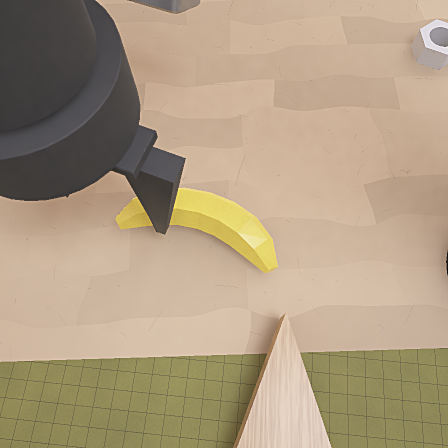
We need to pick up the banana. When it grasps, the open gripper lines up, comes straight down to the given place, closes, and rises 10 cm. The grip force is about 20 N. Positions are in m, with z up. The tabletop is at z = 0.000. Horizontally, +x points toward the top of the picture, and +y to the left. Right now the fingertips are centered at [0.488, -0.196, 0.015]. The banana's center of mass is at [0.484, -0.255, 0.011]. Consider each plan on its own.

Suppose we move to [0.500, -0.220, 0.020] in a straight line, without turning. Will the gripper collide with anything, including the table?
Yes

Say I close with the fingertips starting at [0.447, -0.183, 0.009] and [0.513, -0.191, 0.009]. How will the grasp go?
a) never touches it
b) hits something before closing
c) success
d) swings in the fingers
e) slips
a

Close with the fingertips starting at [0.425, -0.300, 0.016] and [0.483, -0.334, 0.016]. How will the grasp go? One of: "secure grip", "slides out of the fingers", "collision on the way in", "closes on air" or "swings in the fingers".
closes on air

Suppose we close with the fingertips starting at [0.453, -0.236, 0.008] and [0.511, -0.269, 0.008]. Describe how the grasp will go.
It's held firmly, and lifts cleanly.

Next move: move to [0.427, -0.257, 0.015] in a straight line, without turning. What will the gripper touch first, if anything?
Nothing

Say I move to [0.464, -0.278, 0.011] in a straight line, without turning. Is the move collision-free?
No.
